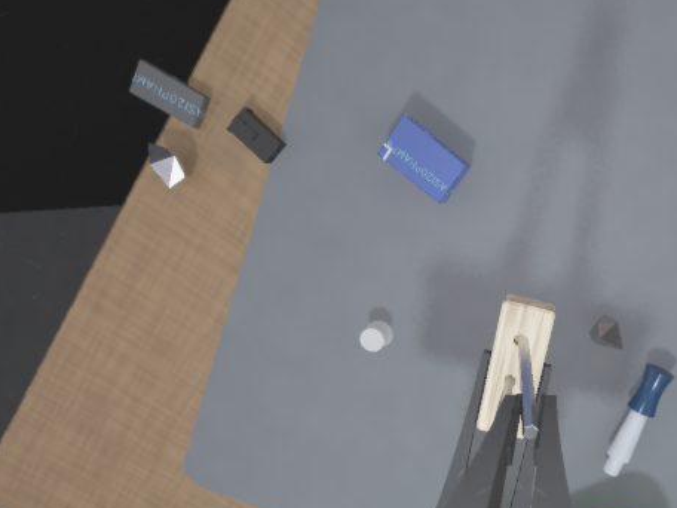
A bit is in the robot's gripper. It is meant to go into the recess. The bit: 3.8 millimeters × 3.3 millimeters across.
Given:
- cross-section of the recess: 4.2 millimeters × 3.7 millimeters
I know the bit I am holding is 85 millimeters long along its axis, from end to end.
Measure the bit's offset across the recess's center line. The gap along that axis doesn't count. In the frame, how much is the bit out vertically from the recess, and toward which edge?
2 mm, toward the top edge
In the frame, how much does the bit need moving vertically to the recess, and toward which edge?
2 mm, toward the bottom edge
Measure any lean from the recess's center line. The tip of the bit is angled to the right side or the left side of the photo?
It is angled to the left side.
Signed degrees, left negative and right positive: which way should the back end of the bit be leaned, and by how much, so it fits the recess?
-4.1°
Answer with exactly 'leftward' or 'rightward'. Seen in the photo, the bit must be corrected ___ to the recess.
leftward
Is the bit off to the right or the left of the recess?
It's off to the right.
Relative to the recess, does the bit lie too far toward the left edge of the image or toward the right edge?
It lies too far toward the right edge.
